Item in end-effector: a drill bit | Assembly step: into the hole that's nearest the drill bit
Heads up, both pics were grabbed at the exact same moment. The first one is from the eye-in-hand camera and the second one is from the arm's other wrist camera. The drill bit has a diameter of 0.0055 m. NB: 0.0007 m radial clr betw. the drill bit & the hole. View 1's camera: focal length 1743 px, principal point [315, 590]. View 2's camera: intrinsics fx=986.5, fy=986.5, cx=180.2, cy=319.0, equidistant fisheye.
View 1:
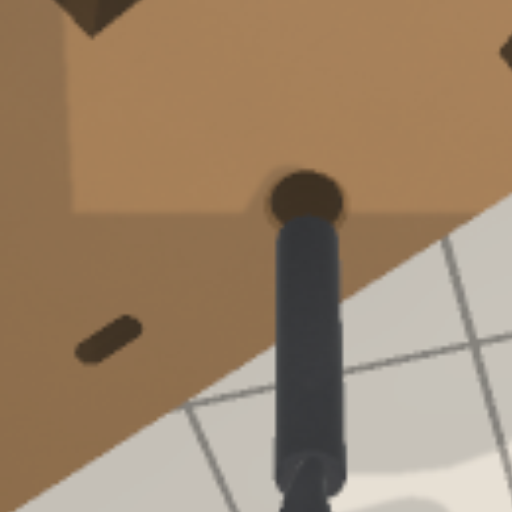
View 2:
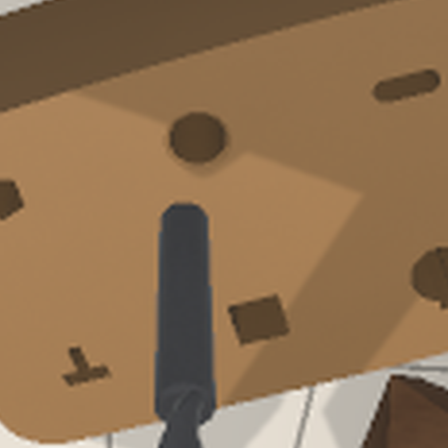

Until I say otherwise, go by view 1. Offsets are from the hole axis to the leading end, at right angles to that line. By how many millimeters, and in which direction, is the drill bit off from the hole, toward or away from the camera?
4 mm toward the camera

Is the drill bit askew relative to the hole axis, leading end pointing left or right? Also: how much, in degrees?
left, 1°

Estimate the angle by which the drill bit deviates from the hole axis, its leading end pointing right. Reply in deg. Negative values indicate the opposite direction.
-1
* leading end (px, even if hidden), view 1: [307, 237]
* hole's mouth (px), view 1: [306, 206]
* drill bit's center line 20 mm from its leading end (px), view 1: [309, 387]
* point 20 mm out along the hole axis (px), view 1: [305, 342]
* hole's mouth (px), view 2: [197, 141]
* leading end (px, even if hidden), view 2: [184, 220]
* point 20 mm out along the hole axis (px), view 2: [202, 233]
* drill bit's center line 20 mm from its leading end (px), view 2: [184, 332]
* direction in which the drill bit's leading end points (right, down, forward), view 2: [0.00, -0.62, 0.79]
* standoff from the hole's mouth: 11 mm
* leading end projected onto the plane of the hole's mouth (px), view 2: [182, 171]
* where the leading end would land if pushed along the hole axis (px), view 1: [308, 165]

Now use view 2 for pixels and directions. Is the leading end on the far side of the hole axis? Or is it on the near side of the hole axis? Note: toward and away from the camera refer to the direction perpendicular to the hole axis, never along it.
far side

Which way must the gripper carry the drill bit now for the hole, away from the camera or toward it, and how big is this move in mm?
Toward the camera, 4 mm.
